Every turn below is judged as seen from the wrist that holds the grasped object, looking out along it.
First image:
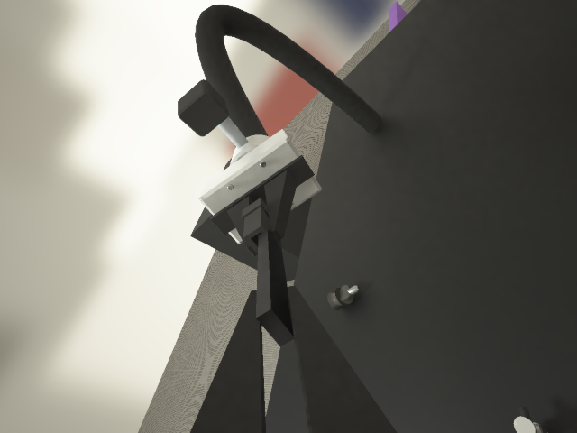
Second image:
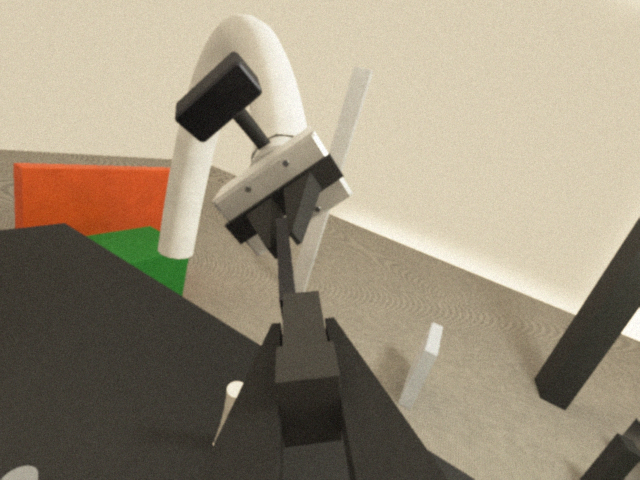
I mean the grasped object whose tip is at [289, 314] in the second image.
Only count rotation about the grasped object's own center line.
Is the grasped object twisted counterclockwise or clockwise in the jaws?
counterclockwise
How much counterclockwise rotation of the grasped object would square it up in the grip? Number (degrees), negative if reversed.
-28
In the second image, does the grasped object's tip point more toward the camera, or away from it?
toward
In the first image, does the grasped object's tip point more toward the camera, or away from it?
away
